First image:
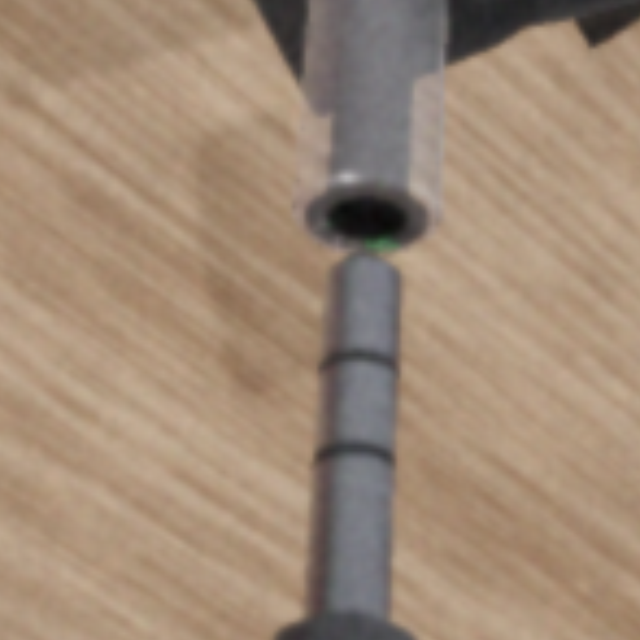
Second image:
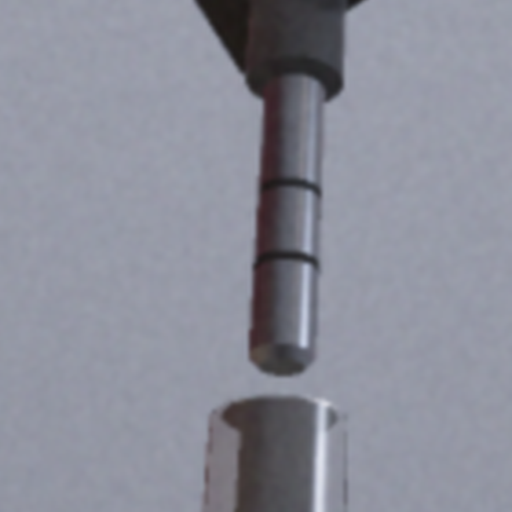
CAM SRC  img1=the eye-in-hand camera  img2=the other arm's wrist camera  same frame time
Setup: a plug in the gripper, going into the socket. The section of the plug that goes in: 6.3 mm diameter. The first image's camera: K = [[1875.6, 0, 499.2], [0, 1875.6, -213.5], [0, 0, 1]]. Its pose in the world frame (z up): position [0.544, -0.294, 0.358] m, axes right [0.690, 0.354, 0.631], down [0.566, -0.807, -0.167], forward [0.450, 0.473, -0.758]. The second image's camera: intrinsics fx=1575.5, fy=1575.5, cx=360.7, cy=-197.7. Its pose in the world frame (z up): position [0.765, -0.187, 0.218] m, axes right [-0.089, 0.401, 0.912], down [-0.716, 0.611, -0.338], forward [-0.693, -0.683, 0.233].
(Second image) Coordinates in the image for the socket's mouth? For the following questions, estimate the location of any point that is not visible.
(279, 418)
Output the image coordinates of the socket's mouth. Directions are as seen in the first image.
(366, 218)
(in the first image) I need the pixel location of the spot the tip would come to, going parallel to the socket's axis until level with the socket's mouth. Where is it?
(366, 218)
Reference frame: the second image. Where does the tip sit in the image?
(281, 367)
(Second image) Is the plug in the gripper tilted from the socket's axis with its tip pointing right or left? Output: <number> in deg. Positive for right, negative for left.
0.0
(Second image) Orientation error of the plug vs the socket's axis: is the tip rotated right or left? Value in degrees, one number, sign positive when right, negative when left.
0.0
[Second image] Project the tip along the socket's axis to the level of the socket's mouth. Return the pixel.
(279, 418)
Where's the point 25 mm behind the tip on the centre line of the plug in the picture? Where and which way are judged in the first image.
(348, 572)
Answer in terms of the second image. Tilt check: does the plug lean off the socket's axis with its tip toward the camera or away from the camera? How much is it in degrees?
0.0°
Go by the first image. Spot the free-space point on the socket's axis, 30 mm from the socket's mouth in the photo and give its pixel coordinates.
(348, 578)
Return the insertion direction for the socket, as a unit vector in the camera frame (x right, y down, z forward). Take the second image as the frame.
[-0.01, 0.76, -0.65]
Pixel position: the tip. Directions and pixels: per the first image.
(364, 267)
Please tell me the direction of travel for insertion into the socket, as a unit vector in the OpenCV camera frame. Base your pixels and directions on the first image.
[-0.01, -0.71, 0.70]
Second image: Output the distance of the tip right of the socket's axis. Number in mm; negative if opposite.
0.0
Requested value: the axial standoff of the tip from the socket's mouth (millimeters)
4.6 mm
